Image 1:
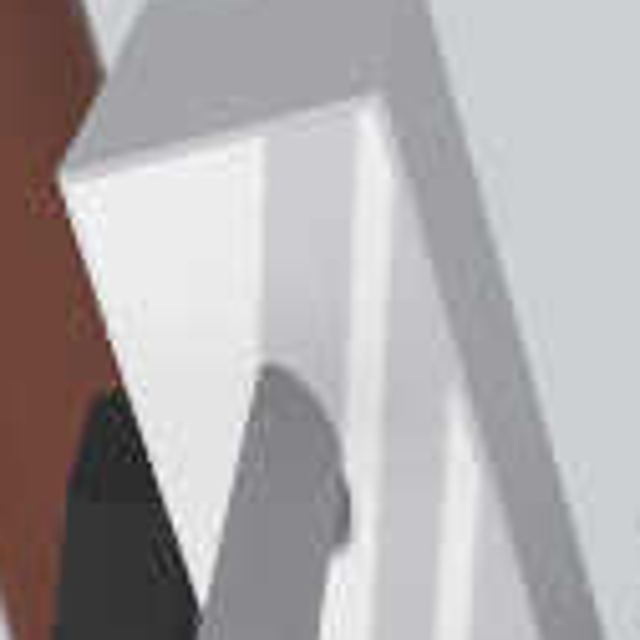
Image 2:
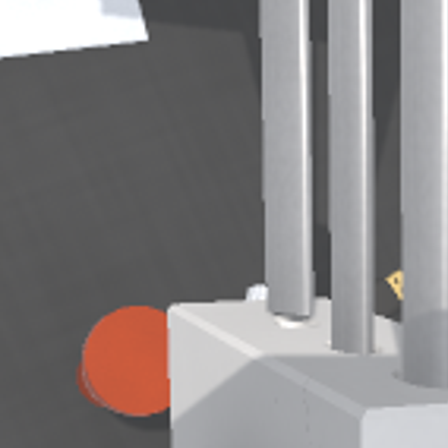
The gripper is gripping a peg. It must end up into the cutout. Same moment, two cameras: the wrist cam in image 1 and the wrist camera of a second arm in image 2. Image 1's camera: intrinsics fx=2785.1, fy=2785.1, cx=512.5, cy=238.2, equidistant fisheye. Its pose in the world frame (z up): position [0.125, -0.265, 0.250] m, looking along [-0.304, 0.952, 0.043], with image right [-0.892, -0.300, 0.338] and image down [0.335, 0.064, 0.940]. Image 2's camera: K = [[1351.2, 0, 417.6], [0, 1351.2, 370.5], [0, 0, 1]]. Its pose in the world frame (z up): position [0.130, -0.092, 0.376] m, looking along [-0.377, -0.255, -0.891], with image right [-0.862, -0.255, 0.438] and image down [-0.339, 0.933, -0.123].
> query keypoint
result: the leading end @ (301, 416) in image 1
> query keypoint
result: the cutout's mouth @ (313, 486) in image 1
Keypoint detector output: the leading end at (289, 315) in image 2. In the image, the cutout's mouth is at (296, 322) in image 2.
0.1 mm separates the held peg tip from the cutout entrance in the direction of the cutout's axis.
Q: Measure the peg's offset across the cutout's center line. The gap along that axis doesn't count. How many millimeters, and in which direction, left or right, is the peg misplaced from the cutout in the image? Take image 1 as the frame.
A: 1.2 mm, left
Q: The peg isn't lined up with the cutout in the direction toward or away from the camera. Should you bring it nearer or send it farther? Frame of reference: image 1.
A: Farther
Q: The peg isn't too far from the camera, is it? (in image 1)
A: No, it isn't.
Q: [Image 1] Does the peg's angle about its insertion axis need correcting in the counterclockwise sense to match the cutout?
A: No.
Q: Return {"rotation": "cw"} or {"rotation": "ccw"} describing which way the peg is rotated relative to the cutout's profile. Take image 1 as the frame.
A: {"rotation": "ccw"}
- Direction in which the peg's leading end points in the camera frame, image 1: [0.00, -0.33, 0.95]
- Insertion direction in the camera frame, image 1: [0.00, -0.33, 0.95]
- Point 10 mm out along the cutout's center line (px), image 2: (294, 210)
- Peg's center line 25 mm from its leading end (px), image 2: (285, 38)
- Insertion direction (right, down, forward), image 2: [0.00, 0.99, 0.16]
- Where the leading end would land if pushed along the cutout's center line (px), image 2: (289, 317)
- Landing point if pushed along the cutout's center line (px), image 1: (301, 415)
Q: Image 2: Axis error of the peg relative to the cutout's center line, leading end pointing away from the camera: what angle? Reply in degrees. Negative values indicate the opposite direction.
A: 0
